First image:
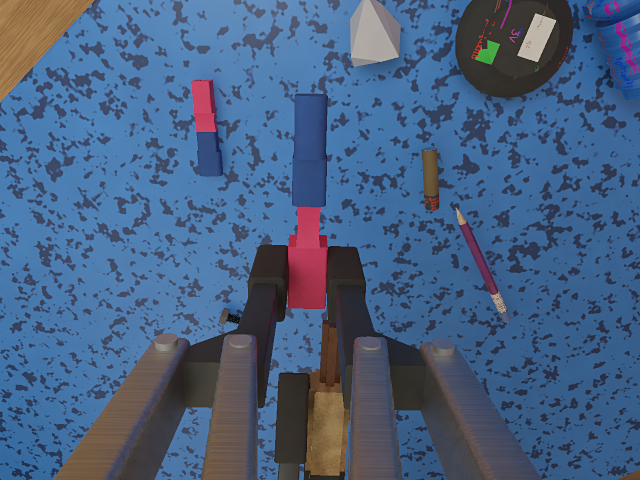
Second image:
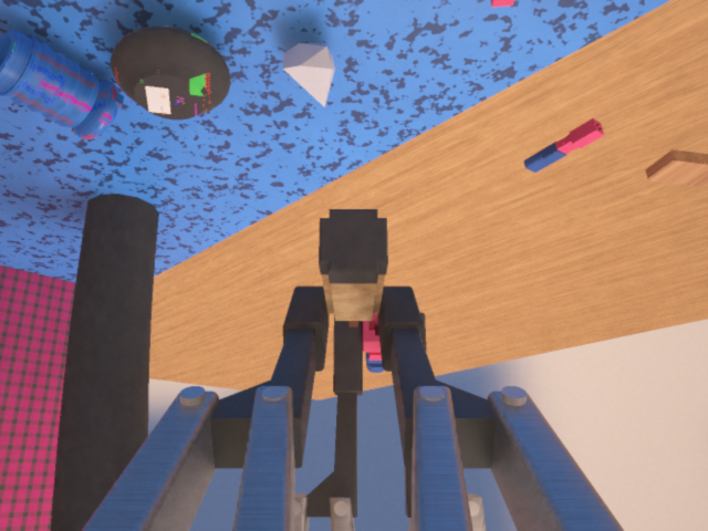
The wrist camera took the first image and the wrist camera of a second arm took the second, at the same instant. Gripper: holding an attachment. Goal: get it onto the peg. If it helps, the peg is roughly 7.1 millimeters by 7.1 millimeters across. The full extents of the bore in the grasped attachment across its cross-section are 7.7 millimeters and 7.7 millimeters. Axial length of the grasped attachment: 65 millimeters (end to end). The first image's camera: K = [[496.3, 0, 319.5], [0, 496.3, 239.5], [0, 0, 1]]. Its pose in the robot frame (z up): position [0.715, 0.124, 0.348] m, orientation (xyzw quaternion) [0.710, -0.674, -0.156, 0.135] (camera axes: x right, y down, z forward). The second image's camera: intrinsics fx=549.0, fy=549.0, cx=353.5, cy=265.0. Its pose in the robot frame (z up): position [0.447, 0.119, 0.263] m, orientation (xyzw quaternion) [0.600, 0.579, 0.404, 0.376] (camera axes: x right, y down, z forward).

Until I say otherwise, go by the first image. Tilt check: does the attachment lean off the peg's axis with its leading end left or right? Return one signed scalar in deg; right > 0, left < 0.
1
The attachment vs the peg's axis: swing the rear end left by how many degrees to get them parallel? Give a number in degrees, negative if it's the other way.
-1
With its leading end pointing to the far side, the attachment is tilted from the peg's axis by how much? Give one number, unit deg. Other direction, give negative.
-2
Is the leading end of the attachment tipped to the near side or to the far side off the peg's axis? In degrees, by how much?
near side, 2°
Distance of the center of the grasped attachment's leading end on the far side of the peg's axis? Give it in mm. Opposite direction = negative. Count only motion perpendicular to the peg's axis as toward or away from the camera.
-1.3
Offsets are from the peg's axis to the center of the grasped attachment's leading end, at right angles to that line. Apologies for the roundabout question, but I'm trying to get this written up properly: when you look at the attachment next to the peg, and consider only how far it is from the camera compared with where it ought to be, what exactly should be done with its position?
Move it farther from the camera
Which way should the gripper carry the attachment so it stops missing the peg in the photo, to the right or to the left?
It should carry it to the right.
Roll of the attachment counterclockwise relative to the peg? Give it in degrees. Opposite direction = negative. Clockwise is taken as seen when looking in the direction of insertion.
0
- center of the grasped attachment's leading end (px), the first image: [306, 300]
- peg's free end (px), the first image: [333, 322]
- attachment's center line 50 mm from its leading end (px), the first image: [310, 147]
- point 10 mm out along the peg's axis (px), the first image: [334, 295]
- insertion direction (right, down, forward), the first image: [-0.05, 0.94, 0.35]
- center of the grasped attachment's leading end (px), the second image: [380, 324]
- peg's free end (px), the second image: [353, 316]
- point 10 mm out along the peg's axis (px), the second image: [353, 323]
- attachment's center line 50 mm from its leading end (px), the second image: [376, 348]
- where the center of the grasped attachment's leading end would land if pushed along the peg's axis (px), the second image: [381, 319]
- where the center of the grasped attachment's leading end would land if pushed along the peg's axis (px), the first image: [305, 322]
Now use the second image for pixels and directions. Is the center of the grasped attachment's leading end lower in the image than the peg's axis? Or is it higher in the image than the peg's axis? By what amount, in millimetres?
lower, 0.9 mm
